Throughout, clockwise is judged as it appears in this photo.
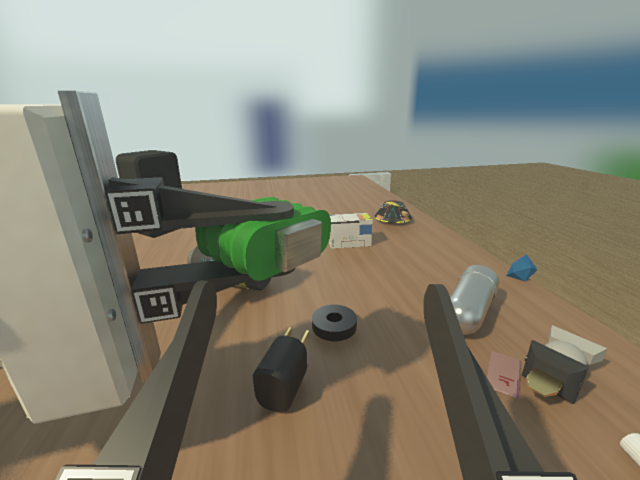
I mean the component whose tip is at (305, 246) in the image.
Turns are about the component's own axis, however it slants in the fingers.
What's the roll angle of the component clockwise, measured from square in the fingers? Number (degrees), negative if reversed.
3
